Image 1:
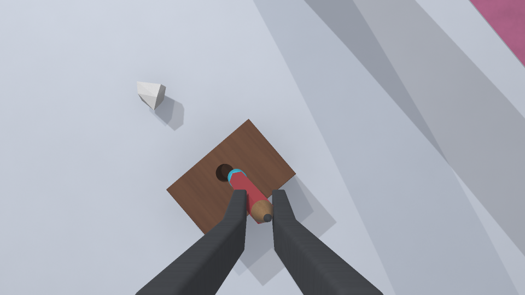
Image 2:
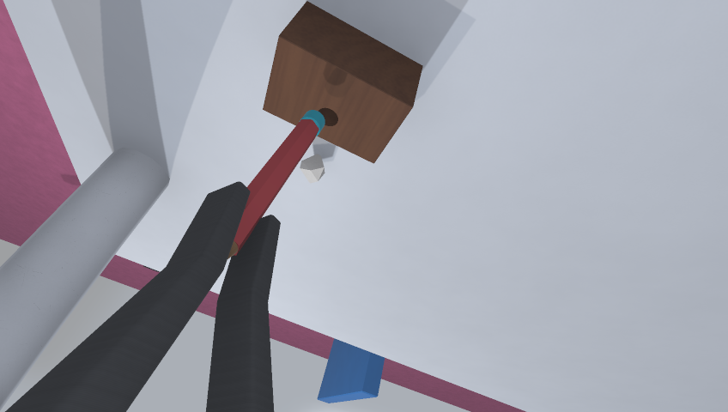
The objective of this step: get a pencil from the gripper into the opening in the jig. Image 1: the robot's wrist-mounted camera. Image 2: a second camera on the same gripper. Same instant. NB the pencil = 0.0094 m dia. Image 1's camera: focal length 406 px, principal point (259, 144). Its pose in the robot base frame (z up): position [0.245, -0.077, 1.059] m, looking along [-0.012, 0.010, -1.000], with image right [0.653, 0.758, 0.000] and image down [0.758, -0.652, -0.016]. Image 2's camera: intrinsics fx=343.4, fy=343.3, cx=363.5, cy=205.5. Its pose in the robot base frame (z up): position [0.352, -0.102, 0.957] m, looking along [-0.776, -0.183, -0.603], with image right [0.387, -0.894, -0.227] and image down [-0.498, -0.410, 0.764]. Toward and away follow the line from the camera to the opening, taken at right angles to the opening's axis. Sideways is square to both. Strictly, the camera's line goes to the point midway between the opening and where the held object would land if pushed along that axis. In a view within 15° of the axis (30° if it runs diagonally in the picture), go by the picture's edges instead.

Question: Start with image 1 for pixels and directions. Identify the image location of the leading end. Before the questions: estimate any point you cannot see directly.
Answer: (236, 177)

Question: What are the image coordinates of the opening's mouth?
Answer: (225, 173)

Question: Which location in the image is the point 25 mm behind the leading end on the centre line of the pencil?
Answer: (242, 185)

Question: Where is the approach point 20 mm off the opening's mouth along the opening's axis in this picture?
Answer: (221, 175)

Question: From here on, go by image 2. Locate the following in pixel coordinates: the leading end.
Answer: (315, 119)

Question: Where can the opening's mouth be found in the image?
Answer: (327, 117)

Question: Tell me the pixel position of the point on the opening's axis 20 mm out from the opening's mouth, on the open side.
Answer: (314, 145)

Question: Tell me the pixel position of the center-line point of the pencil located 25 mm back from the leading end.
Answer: (294, 148)

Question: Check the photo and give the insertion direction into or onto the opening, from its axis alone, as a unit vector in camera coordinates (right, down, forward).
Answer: [0.23, -0.76, 0.60]

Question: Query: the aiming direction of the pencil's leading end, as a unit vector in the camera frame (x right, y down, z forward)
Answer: [0.22, -0.63, 0.75]

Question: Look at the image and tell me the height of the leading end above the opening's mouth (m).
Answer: 0.0111

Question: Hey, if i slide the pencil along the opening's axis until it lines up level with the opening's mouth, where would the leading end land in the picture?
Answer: (323, 104)

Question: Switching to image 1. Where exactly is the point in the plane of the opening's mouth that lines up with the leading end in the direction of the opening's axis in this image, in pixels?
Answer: (237, 176)

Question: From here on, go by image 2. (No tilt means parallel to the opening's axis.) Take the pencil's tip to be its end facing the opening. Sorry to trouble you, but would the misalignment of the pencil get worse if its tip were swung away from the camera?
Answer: Yes

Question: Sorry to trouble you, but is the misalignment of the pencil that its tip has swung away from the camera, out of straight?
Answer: Yes

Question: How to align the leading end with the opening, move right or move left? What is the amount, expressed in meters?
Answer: 0.0044 m right

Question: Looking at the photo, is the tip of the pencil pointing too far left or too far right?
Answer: It's pointing too far right.

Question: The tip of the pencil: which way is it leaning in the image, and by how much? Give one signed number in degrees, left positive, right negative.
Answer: -5°

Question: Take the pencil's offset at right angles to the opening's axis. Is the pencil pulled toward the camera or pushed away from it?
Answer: pulled

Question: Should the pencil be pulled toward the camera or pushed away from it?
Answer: pushed
